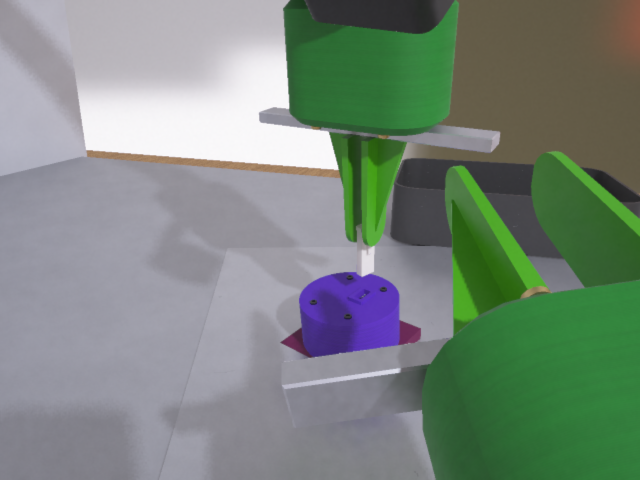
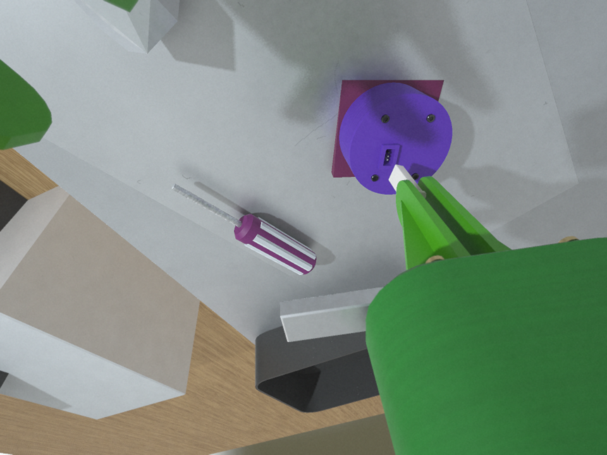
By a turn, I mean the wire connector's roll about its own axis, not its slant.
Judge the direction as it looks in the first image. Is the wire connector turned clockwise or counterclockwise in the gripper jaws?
clockwise
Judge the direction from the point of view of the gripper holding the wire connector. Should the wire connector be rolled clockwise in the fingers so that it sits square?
no
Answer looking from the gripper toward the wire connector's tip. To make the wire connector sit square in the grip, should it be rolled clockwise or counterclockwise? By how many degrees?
22° counterclockwise
